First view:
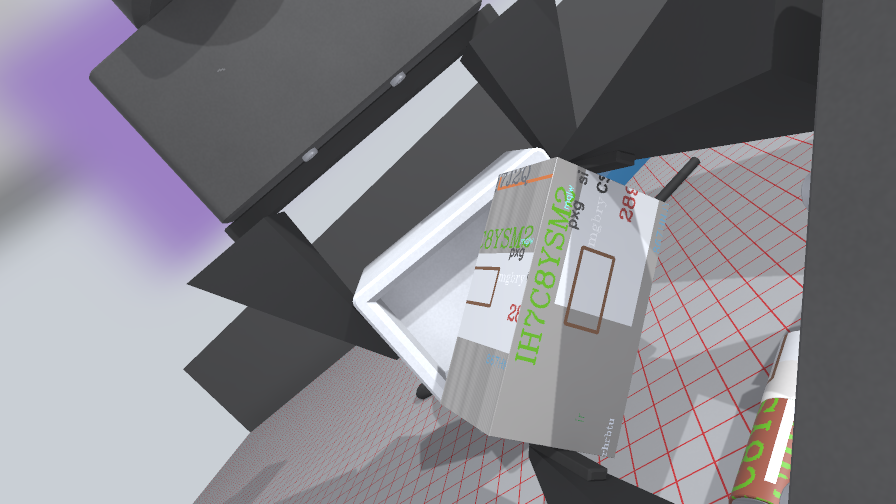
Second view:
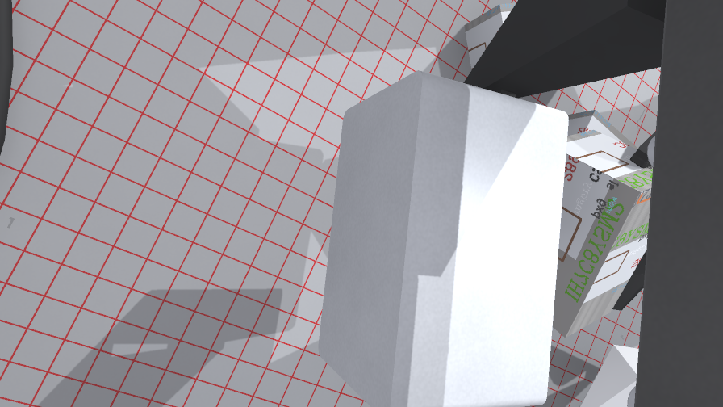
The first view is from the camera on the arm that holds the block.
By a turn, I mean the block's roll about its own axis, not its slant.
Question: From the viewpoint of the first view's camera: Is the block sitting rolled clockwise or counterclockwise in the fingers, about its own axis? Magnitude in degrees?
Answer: Clockwise, 9°
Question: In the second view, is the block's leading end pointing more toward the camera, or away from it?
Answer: Toward
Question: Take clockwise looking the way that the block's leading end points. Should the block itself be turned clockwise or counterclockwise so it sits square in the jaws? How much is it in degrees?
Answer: Counterclockwise, 9°
